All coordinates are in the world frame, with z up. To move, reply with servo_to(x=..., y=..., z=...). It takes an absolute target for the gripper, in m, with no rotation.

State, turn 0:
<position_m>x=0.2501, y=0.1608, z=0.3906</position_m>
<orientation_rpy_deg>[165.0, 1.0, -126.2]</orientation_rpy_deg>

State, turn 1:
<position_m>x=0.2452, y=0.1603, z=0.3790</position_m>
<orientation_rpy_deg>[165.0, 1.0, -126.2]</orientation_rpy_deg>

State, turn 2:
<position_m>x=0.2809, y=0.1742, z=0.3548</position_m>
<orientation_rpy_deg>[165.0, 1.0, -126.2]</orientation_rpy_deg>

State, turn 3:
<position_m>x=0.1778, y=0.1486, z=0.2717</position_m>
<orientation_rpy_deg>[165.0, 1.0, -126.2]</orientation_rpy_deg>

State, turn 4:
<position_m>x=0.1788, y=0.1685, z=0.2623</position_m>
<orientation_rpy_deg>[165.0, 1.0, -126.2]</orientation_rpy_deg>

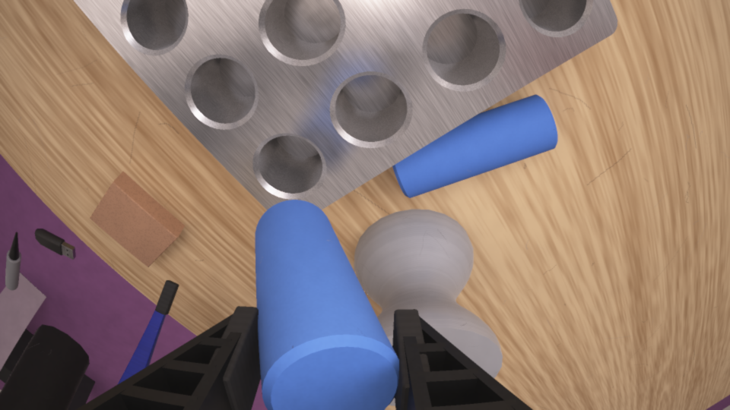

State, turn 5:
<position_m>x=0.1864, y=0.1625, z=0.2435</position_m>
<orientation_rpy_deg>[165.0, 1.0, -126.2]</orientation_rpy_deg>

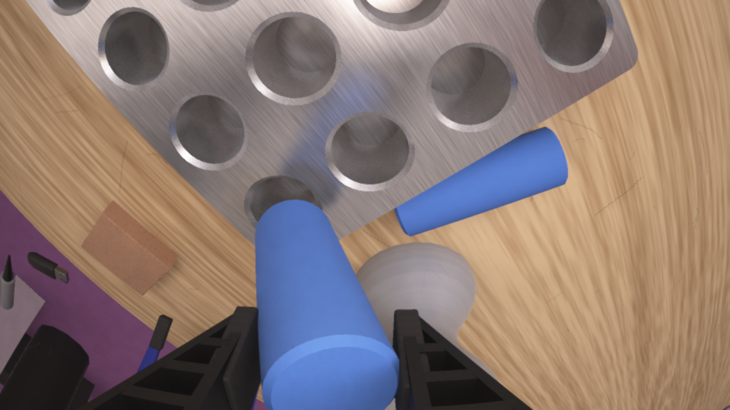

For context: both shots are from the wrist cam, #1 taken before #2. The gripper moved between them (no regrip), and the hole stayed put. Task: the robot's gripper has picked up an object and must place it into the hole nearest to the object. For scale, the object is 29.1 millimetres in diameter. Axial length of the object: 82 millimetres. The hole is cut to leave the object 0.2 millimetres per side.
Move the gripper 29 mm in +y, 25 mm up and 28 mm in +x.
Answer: servo_to(x=0.2144, y=0.1915, z=0.2685)
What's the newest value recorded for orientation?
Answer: [165.0, 1.0, -126.2]
